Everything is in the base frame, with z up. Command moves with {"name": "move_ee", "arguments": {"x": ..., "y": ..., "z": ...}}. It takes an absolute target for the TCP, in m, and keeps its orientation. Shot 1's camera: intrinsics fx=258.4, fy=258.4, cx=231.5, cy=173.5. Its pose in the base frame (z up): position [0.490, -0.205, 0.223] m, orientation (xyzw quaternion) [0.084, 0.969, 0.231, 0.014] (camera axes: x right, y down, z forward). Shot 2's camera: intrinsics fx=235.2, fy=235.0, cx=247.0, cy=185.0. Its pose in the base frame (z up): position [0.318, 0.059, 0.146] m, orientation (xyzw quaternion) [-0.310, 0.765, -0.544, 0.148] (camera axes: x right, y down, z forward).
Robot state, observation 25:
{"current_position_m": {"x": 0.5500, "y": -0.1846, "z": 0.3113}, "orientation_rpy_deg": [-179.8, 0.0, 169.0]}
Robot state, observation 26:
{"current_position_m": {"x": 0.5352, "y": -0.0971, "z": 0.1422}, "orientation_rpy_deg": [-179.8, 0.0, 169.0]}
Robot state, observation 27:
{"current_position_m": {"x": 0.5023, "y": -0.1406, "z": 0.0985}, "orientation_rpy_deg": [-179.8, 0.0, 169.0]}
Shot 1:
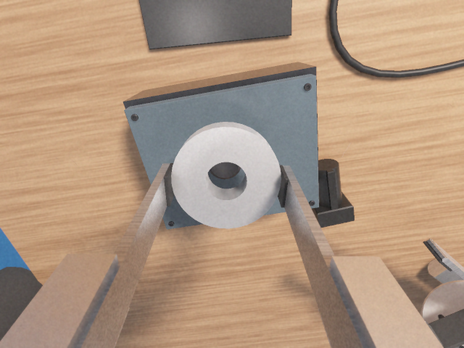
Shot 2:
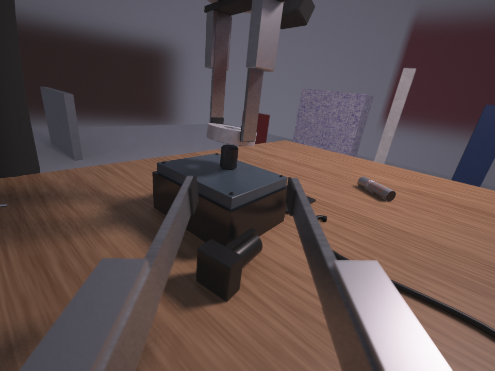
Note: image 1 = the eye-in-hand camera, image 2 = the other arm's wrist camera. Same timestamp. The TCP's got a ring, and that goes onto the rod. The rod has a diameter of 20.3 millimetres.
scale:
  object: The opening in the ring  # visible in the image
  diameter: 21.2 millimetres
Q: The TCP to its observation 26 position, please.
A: {"name": "move_ee", "arguments": {"x": 0.5352, "y": -0.0971, "z": 0.1422}}
